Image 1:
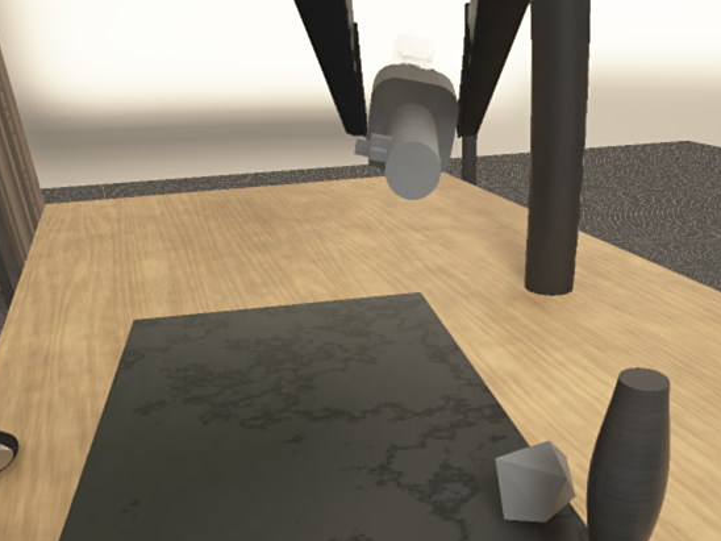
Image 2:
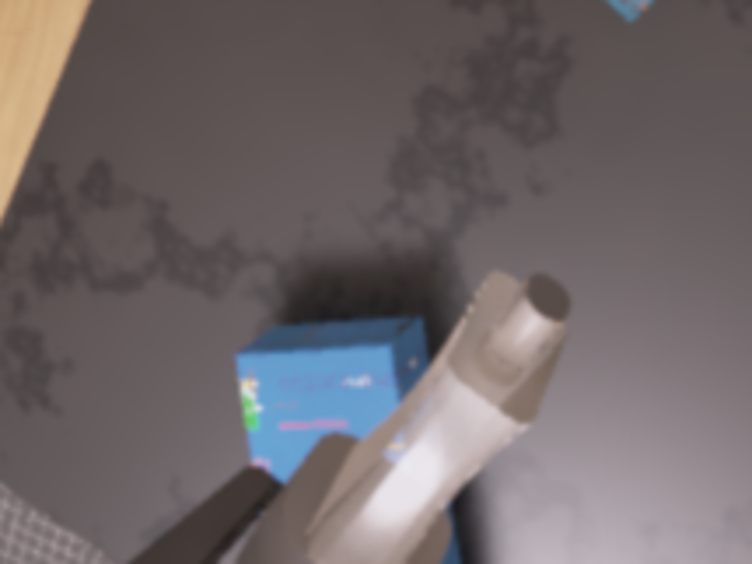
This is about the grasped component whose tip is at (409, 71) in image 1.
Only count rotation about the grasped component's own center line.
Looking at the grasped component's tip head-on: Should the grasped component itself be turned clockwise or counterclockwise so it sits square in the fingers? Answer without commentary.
Clockwise
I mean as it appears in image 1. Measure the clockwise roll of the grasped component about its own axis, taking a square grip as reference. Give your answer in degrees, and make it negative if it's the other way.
9.5
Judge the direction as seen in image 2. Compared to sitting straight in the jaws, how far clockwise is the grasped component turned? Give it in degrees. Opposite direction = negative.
-9.5
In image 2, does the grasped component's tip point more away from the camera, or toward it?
Toward
